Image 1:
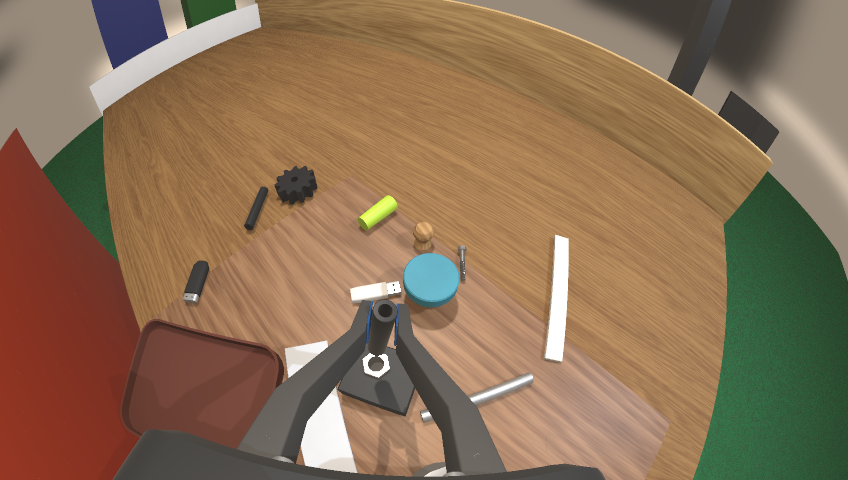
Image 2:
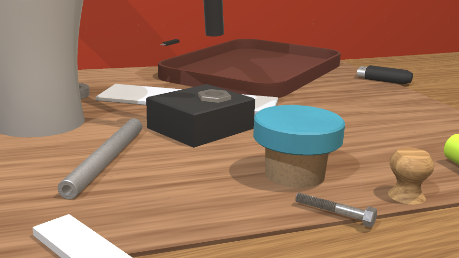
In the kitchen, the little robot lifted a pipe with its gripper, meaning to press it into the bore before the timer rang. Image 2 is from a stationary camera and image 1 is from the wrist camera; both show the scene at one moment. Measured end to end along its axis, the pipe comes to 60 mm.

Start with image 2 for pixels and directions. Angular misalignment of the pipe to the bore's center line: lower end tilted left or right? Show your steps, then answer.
Lower end at (214, 33)
20 mm back along its center line: (213, 1)
If it were straight, that would be at (215, 0)
The difference has a component of 2.5 px left
At about 1.65 px/mm, that's 2.5 / 1.65 = 1.5 mm
Its upper end leans asin(1.5 / 20) = 4° that way, so its lower end points right
Final answer: Right

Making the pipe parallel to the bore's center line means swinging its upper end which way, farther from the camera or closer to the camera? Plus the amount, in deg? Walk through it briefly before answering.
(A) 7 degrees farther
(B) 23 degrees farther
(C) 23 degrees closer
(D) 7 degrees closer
If it were straight, the pipe would be seen about 80° from end-on
It's seen about 73° from end-on
Its upper end leans 80 - 73 = 7° closer to the camera, so its lower end points farther from the camera
Final answer: A

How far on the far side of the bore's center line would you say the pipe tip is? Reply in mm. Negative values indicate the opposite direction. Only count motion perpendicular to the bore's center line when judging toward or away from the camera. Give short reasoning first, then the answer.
Image 2: lower end at (214, 33), bore at (214, 93)
Image 1: lower end at (376, 347), bore at (376, 363)
Let g be the gap along the axis, d the offset away from image 2's camera, and s the offset to the right in image 2
s ≈ -0.7 mm
In image 2 it looks 37.0 mm out along the axis: 0.96 g + 0.27 d = 37.0
In image 1 it looks 4.1 mm across the axis (right is positive): -0.99 d - 0.11 s = 4.1
Solving: g = 39.7 mm, d = -4.1 mm
Final answer: -4.1

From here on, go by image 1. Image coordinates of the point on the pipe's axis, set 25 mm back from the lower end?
(379, 334)

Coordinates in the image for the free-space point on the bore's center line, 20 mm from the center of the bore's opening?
(373, 356)

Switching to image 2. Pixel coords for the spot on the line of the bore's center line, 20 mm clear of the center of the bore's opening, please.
(215, 63)

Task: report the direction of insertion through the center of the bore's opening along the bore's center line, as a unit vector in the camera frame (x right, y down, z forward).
[-0.03, 0.94, 0.33]

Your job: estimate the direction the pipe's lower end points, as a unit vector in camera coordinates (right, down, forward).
[0.04, 0.89, 0.45]

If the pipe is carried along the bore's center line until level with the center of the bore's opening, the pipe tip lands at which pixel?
(213, 95)

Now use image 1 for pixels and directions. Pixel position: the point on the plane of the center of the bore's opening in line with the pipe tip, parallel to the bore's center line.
(381, 362)
